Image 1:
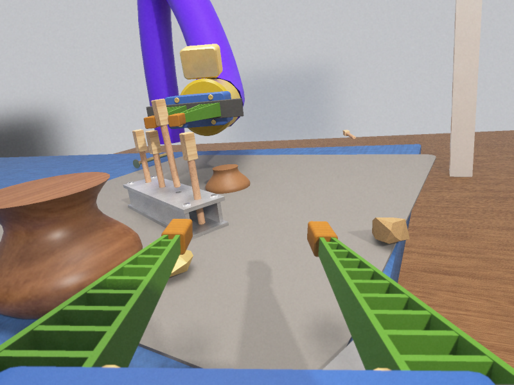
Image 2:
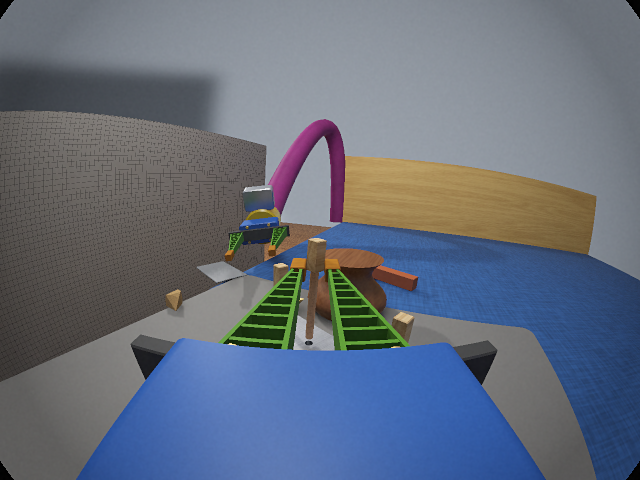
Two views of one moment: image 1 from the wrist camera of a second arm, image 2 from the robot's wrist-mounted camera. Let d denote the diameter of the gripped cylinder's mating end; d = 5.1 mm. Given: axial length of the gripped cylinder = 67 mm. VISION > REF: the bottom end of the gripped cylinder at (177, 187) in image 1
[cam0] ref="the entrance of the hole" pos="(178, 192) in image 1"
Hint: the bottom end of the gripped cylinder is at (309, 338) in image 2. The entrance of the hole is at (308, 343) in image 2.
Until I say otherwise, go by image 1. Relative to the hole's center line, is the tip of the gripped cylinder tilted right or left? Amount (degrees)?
Right, 2.1°
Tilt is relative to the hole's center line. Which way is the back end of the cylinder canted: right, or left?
It's canted left.
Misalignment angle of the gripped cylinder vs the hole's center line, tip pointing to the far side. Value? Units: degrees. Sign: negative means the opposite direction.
-1.0
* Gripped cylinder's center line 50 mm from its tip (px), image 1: (163, 122)
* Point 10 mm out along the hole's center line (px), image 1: (176, 179)
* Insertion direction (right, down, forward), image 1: [0.12, 0.95, 0.28]
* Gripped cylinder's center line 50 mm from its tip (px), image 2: (315, 267)
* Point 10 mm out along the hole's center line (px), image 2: (309, 331)
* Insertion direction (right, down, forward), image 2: [-0.05, 0.97, 0.22]
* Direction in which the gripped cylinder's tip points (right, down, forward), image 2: [-0.09, 0.97, 0.22]
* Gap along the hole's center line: 4.2 mm
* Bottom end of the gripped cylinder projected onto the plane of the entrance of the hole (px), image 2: (308, 343)
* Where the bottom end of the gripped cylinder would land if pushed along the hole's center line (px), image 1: (178, 192)
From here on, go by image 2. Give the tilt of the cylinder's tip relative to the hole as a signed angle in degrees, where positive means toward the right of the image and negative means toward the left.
-2.3°
